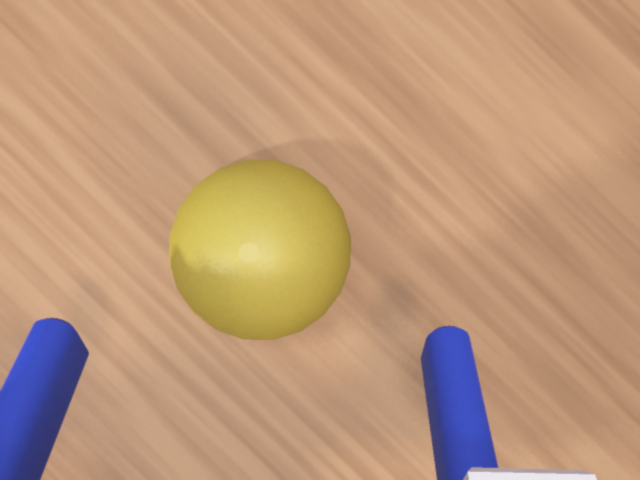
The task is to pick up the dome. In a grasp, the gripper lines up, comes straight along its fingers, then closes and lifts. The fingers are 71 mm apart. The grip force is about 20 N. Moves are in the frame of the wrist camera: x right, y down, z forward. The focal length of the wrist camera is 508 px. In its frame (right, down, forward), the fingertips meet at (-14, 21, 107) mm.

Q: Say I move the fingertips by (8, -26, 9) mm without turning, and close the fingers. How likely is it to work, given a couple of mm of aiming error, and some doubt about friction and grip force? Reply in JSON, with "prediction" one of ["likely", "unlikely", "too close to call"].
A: {"prediction": "unlikely"}

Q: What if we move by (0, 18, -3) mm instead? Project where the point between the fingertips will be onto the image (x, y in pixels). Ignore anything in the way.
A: (251, 429)

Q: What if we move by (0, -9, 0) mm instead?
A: (253, 297)
